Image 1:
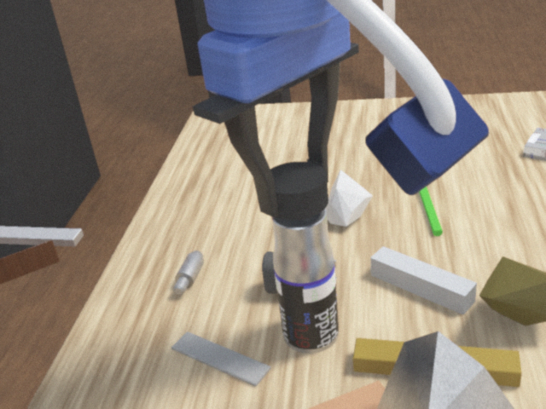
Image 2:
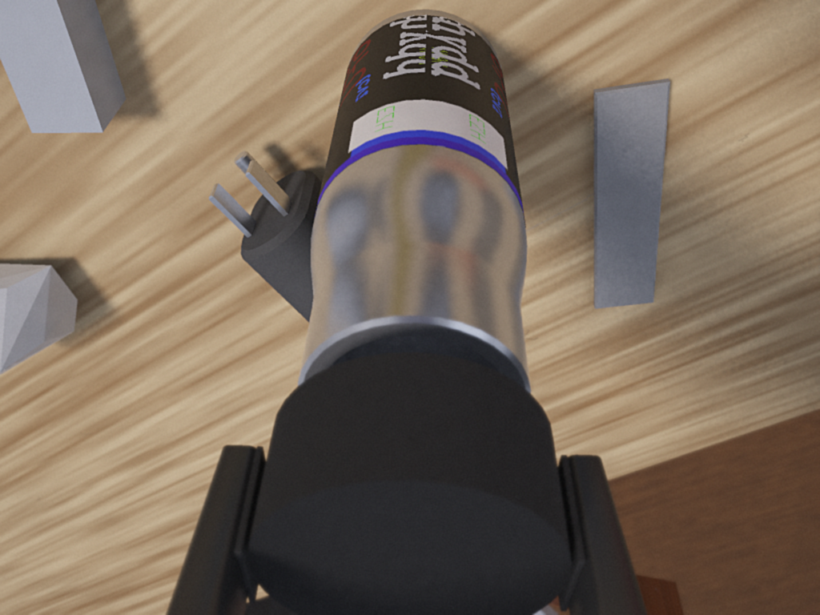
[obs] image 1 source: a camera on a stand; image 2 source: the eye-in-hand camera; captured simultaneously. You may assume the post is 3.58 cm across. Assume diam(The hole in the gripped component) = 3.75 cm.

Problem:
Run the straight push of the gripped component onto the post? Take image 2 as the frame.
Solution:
Yes. It's lined up and straight, so push it straight on.
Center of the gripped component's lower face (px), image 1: (297, 202)
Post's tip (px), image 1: (298, 212)
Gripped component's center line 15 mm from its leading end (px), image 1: (295, 182)
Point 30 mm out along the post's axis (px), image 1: (294, 173)
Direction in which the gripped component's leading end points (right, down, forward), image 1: [0.11, 0.84, 0.53]
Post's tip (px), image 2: (413, 403)
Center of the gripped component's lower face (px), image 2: (412, 446)
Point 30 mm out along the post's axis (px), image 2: (407, 593)
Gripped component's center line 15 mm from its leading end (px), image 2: (409, 541)
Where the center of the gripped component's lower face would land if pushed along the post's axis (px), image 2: (413, 406)
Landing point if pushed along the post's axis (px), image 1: (298, 212)
